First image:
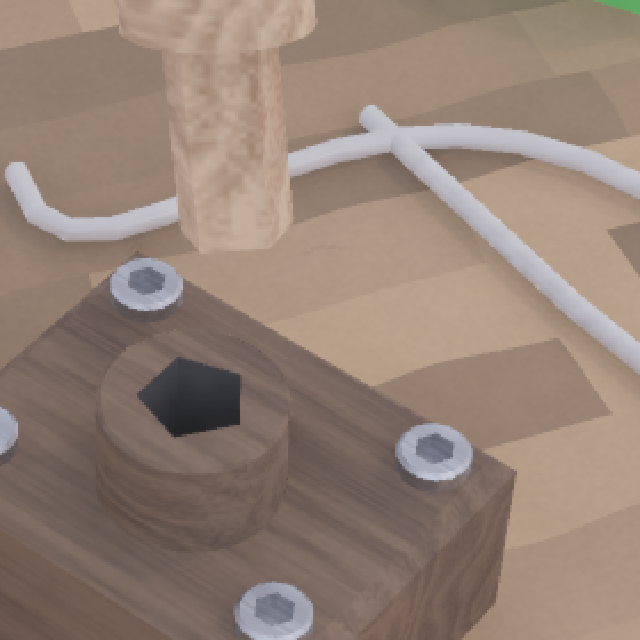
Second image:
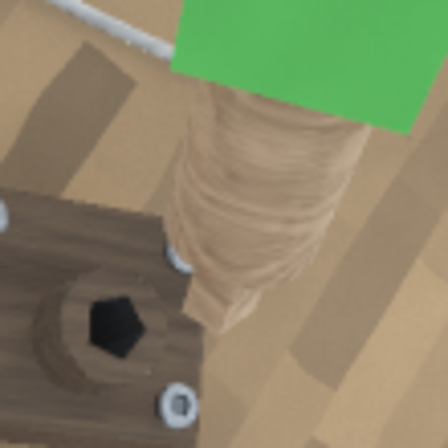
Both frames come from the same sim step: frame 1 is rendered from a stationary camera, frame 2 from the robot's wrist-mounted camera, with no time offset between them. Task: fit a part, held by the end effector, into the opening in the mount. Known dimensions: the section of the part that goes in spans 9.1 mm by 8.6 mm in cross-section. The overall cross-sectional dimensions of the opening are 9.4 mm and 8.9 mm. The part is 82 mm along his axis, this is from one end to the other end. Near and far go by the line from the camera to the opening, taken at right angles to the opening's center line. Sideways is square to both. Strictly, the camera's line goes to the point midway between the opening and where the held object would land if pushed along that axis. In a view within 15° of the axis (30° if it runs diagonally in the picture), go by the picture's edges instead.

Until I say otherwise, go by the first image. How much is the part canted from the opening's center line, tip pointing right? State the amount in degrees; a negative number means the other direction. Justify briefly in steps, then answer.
Tip at [236, 235]
10 mm back along its center line: [225, 114]
If it were straight, that would be at [241, 142]
The difference has a component of 17.2 px left
At about 12.87 px/mm, that's 17.2 / 12.87 = 1.3 mm
Its tail end leans asin(1.3 / 10) = 7° that way, so its tip points right
So: 7

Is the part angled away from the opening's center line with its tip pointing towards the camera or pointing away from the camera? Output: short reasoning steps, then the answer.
If it were straight, the part would be seen about 46° from end-on
It's seen about 71° from end-on
Its tail end leans 71 - 46 = 25° away from the camera, so its tip points towards the camera
So: towards

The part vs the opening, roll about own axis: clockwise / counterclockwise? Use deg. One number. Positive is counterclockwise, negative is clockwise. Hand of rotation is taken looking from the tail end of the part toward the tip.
-17

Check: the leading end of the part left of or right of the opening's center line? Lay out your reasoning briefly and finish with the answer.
Tip at [236, 235], opening at [193, 397]
Gap along the axis ≈ 21.5 mm
Pushed straight in, it lands at [227, 417]
Its miss has a component of 34.9 px right
Scale that way ≈ 11.74 px/mm
Offset = 34.9 / 11.74 = 3.0 mm
So: right

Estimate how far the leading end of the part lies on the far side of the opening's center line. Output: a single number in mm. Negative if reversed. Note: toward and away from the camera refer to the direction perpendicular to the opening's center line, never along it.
-2.1

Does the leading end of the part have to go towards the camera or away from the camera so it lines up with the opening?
away
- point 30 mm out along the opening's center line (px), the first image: [203, 136]
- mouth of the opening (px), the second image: [115, 326]
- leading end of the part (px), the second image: [216, 302]
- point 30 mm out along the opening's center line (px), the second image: [226, 285]
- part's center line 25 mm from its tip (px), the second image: [253, 196]
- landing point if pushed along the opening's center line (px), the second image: [138, 329]

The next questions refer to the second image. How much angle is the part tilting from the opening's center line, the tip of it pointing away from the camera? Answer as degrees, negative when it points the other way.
13

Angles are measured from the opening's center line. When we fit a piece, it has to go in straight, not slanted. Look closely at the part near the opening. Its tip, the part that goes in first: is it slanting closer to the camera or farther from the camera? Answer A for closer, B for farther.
B
